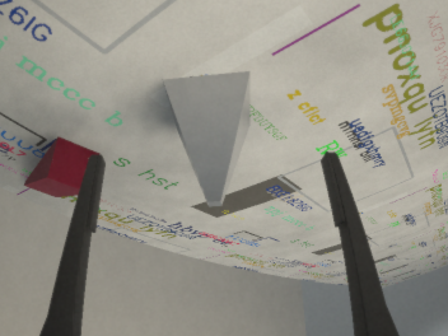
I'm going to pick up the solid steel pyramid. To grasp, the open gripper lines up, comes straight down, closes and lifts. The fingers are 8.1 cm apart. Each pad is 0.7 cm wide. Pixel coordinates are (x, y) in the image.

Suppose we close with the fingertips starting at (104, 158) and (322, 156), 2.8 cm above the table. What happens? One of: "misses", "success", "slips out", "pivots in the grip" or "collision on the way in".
success
